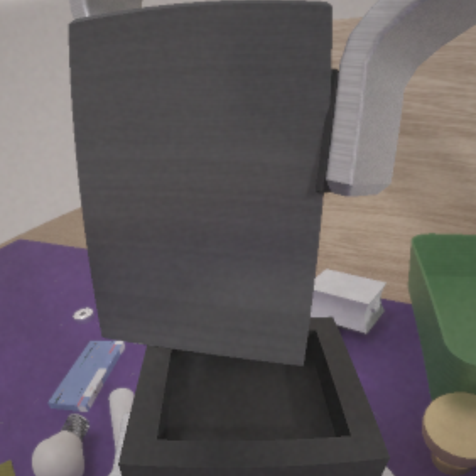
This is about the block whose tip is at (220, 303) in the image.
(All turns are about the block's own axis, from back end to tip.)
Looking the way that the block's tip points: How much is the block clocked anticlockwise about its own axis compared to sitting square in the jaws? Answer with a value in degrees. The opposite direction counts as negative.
29.6
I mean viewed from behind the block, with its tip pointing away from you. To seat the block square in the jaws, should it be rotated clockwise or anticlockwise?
clockwise
